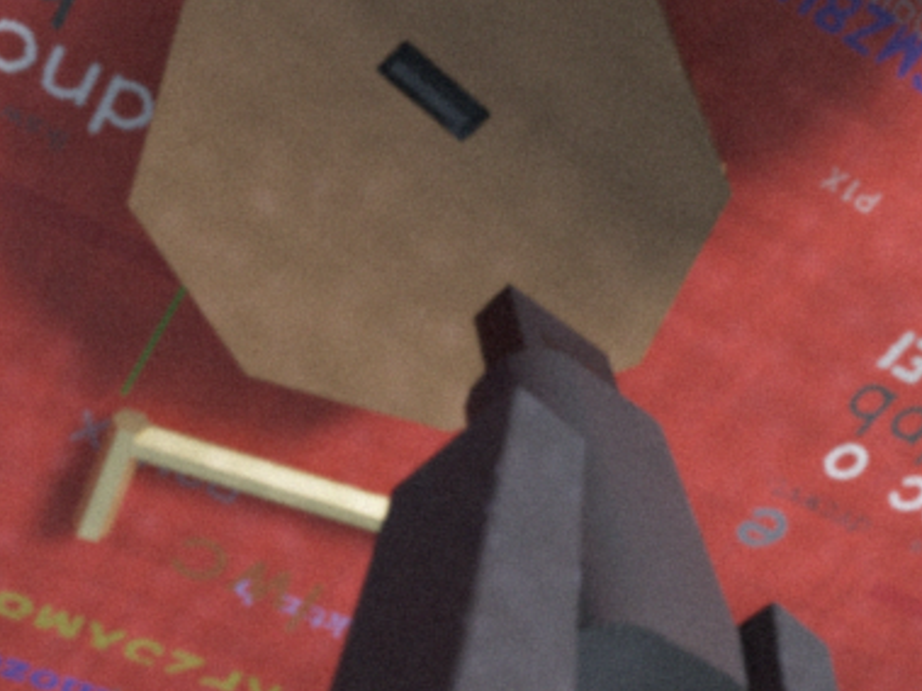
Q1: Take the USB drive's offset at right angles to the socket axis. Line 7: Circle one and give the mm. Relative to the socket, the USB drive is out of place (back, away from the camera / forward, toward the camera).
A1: Back, away from the camera, 2 mm

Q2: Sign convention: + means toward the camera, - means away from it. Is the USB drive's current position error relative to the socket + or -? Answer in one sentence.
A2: The error is -.

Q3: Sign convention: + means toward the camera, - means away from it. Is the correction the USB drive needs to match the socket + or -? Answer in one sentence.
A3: The correction is +.

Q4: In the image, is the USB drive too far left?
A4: No

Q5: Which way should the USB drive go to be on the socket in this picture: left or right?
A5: left

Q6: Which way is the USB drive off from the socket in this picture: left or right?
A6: right

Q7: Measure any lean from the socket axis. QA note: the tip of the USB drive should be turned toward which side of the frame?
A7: Right
